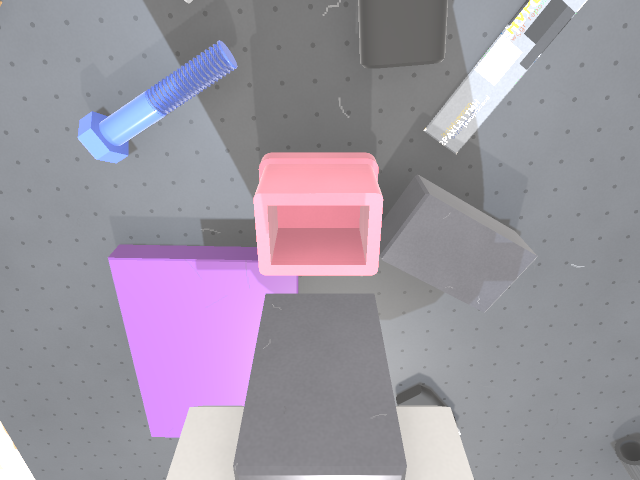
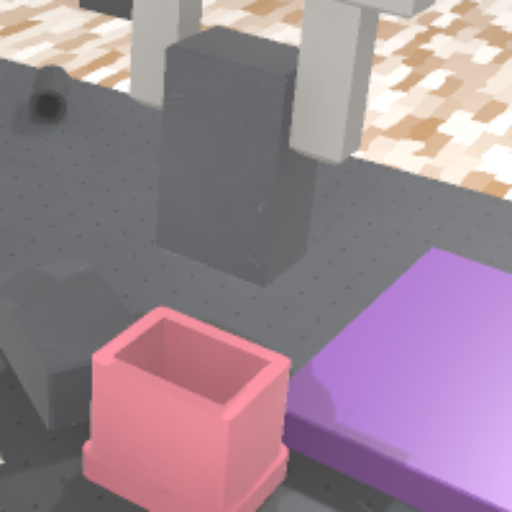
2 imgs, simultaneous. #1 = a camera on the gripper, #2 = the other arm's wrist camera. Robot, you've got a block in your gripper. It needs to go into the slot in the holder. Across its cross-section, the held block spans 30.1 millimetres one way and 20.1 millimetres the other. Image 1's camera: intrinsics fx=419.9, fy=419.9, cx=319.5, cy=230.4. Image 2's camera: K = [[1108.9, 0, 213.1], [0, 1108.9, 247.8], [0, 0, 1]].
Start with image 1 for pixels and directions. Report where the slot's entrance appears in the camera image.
[318, 236]
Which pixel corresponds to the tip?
[320, 319]
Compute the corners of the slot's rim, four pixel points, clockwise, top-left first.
[267, 205], [369, 205], [366, 265], [270, 265]
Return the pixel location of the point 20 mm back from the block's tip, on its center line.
[320, 372]
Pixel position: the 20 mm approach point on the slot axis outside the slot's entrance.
[318, 270]
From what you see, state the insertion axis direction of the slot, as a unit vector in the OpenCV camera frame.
[0.00, -0.46, 0.89]
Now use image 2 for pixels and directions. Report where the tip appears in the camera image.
[230, 253]
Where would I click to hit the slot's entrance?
[191, 359]
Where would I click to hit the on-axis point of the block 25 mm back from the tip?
[239, 158]
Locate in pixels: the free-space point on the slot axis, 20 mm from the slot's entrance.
[196, 288]
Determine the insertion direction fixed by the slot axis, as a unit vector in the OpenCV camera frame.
[-0.06, 0.86, 0.50]
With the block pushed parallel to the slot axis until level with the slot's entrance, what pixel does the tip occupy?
[225, 328]
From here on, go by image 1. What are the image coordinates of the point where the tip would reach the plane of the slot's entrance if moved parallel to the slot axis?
[320, 277]
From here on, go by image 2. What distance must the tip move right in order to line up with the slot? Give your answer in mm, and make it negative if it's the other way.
-7.6
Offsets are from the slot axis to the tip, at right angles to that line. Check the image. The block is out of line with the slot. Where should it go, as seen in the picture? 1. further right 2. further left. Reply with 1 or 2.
2
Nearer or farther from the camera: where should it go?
nearer
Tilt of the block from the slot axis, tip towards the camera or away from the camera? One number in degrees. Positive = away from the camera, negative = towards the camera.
-1
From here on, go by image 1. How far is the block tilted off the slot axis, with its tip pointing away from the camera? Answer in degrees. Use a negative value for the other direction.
-1
